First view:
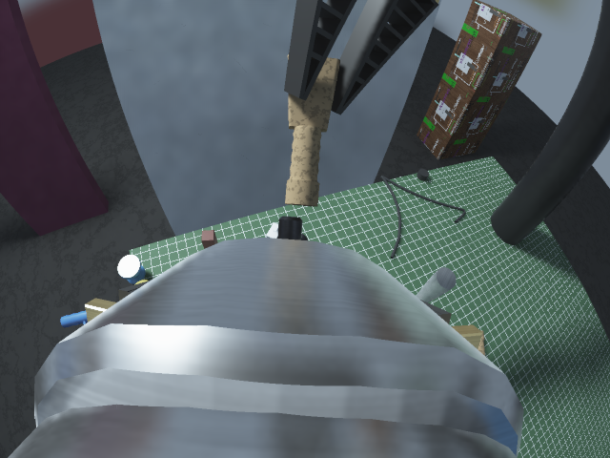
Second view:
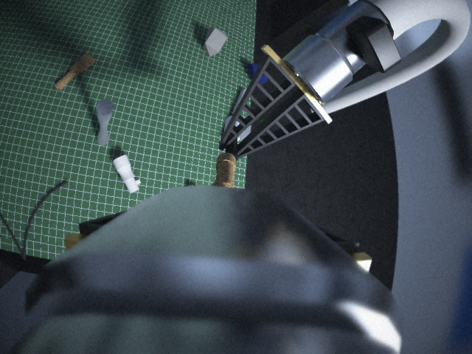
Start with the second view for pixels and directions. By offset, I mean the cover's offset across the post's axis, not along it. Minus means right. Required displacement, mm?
-4.4 mm

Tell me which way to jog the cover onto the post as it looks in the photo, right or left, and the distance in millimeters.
Right, 4.4 millimeters

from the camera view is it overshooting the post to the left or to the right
to the left

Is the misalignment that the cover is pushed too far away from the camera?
No

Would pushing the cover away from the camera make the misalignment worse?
No
